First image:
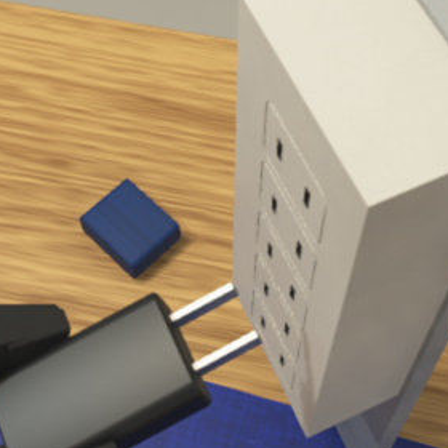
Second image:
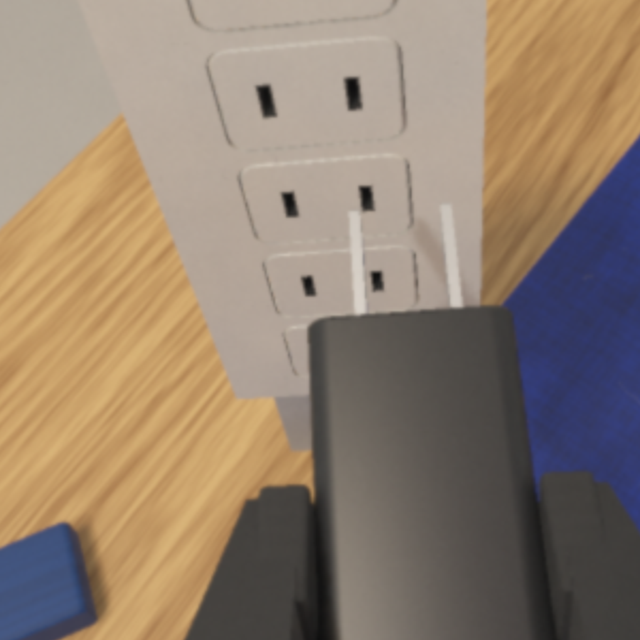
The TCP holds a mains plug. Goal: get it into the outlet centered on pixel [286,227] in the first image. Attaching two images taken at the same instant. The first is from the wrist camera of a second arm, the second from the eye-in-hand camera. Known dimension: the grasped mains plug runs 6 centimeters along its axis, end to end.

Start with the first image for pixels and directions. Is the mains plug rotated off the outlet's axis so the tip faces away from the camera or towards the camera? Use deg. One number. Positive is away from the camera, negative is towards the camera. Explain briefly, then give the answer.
If it were straight, the mains plug would be seen about 80° from end-on
It's seen about 93° from end-on
Its rear end leans 93 - 80 = 13° away from the camera, so its tip points towards the camera
=> -13
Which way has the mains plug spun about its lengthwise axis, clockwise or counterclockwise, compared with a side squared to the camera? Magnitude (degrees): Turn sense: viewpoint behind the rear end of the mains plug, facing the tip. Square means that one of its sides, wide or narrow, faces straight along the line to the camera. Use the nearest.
counterclockwise, 19°
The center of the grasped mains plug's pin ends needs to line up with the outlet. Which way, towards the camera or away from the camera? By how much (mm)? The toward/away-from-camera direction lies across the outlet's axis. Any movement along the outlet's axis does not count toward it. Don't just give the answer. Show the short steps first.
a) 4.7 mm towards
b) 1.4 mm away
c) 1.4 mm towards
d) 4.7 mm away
The first image: tip at (247, 312), outlet at (286, 227)
The second image: tip at (400, 213), outlet at (309, 97)
Let g be the gap along the axis, d the offset away from the first image's camera, and s the offset downward in the first image
s ≈ 14.4 mm
In the first image it looks 15.7 mm out along the axis: 0.97 g + 0.24 d - 0.01 s = 15.7
In the second image it looks 16.5 mm out along the axis: 0.72 g + 0.67 d + 0.17 s = 16.5
Solving: g = 15.2 mm, d = 4.7 mm
=> a
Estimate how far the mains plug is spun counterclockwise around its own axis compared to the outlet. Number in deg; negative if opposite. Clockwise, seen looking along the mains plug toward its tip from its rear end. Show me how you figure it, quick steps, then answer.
Across its tip, its midline runs from (234, 285) to (261, 339)
Matched to the outlet, that would run from (234, 286) to (261, 339)
So it's rolled about 0°
=> 0
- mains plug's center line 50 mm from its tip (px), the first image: (54, 416)
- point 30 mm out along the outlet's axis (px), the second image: (310, 270)
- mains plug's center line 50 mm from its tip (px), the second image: (432, 597)
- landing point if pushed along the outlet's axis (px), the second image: (394, 134)
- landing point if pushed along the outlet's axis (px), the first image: (306, 286)
